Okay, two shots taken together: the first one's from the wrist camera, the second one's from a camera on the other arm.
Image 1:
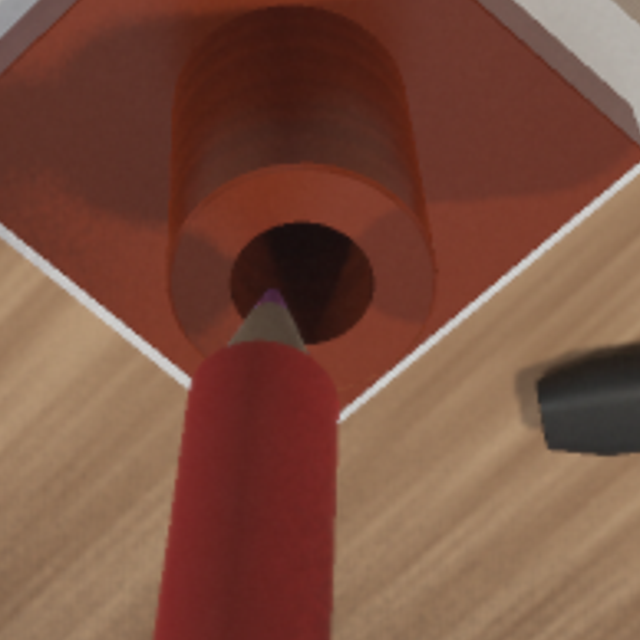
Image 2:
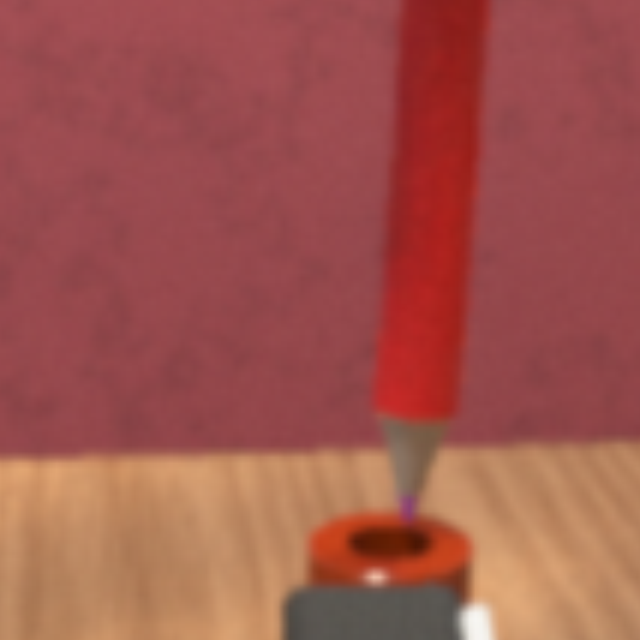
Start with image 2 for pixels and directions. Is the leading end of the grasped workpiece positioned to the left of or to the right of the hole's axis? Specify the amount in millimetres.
2 mm right
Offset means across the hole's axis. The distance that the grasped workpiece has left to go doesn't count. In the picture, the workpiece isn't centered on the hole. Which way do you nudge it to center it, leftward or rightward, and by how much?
Leftward, 2 mm
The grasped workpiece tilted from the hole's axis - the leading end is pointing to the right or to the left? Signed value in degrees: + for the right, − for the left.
-3
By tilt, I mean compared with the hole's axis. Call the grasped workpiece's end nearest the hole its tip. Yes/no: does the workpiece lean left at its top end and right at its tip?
no
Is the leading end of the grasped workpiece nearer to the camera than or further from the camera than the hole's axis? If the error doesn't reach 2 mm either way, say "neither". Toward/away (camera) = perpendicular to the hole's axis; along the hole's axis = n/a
neither
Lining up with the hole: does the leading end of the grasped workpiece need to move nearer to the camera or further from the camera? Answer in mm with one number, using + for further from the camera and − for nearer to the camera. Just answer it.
-1
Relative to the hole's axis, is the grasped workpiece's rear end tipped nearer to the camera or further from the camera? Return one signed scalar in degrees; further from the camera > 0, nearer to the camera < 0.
3
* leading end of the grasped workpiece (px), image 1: (272, 294)
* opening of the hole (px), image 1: (301, 284)
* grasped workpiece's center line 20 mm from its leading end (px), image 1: (258, 457)
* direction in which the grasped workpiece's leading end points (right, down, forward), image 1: [0.14, -0.38, 0.92]
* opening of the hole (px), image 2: (390, 542)
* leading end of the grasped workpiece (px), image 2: (407, 519)
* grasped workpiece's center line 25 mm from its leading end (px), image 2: (423, 319)
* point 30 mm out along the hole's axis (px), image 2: (398, 304)
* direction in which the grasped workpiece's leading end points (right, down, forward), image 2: [-0.05, 0.97, 0.24]
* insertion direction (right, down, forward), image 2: [0.00, 0.96, 0.29]
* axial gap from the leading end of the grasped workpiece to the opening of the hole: 3 mm
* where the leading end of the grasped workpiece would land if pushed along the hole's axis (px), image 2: (406, 538)
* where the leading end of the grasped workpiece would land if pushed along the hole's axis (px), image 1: (271, 276)
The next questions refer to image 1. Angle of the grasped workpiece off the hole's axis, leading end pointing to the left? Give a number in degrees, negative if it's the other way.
-4
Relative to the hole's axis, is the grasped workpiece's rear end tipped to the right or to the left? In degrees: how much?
4 degrees left
